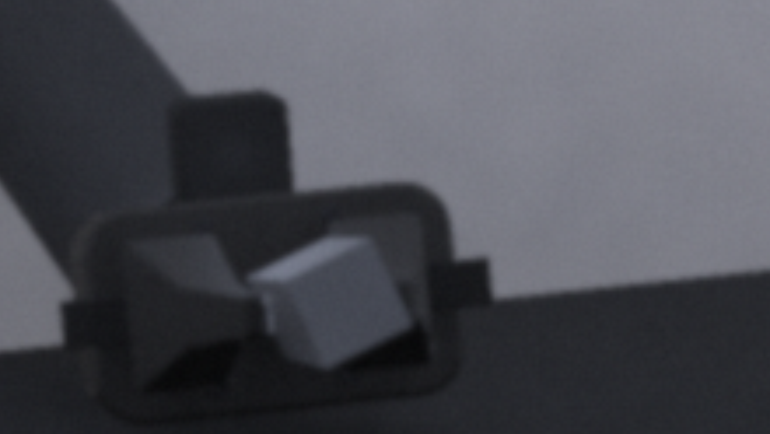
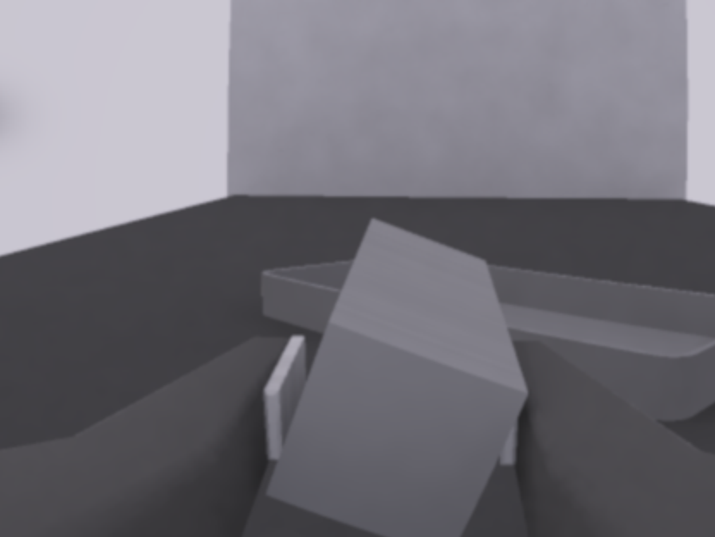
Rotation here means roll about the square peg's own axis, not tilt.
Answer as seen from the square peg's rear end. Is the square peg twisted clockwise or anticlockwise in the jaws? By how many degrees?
clockwise, 20°
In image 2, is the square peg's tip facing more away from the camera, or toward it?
away
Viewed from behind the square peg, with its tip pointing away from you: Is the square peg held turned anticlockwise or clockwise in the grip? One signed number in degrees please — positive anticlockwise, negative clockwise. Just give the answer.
-20
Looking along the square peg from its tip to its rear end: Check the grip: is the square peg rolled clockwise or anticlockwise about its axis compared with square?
anticlockwise
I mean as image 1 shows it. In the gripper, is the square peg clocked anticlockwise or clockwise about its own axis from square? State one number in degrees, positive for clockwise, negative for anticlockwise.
-20
